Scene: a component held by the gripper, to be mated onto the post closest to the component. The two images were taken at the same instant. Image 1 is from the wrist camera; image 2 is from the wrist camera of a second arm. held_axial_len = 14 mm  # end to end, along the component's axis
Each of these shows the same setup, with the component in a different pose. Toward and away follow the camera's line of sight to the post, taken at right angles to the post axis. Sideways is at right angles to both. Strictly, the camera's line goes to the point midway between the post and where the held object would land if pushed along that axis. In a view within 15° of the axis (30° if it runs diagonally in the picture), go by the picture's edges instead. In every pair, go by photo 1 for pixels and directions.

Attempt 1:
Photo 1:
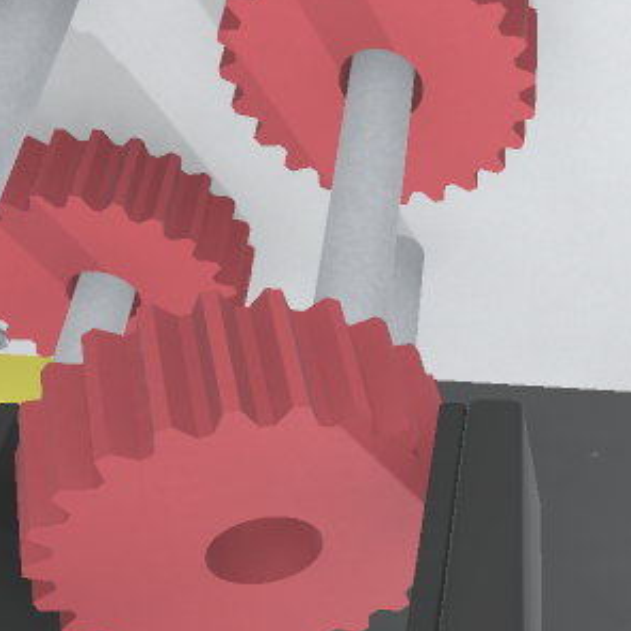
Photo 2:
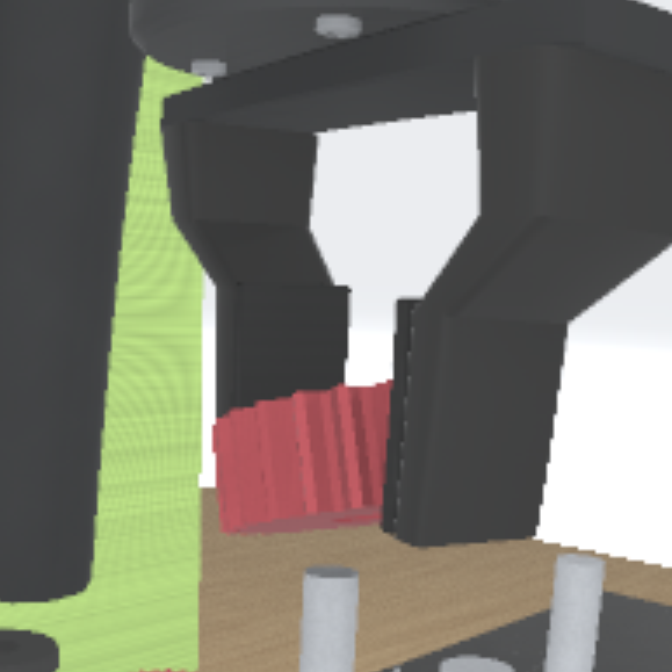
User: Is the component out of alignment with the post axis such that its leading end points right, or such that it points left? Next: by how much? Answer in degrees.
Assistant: left, 16°

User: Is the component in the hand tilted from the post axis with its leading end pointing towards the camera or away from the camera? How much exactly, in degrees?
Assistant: away, 6°
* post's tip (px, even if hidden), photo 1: (344, 361)

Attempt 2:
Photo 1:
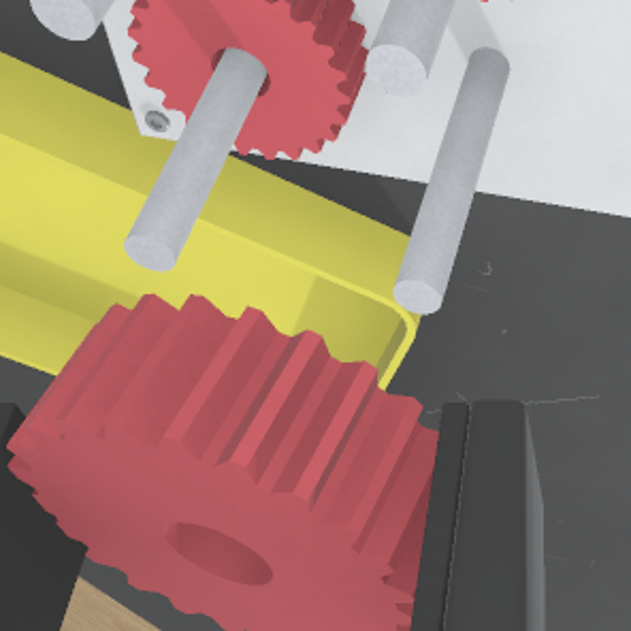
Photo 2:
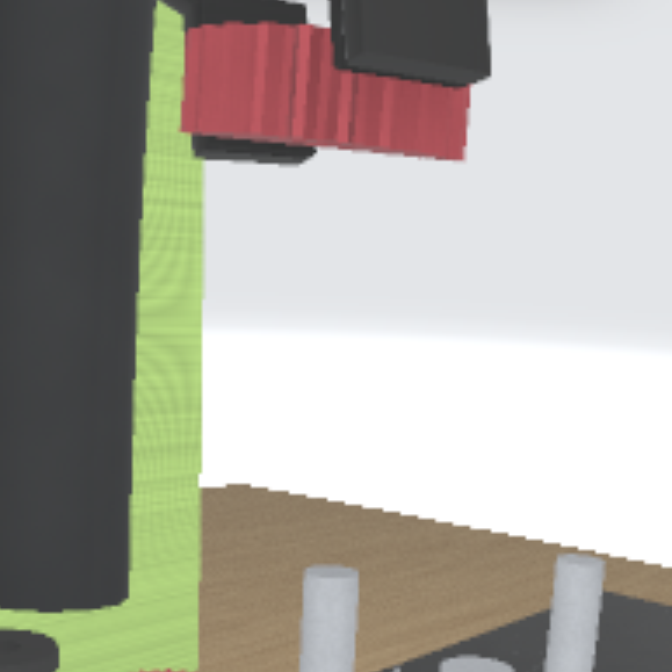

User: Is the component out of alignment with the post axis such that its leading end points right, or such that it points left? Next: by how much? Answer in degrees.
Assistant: right, 8°

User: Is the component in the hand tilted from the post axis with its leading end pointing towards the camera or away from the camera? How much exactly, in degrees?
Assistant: towards, 5°
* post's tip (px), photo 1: (396, 71)
